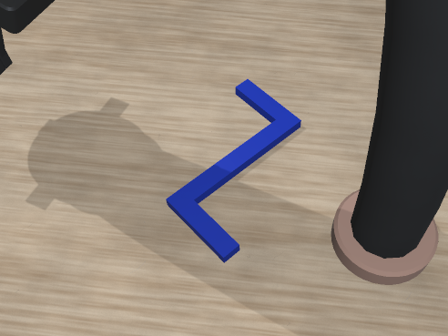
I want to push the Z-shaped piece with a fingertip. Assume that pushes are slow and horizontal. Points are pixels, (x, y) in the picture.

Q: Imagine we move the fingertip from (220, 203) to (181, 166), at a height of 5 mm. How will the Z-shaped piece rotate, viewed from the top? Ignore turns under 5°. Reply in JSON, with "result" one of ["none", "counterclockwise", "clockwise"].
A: {"result": "clockwise"}
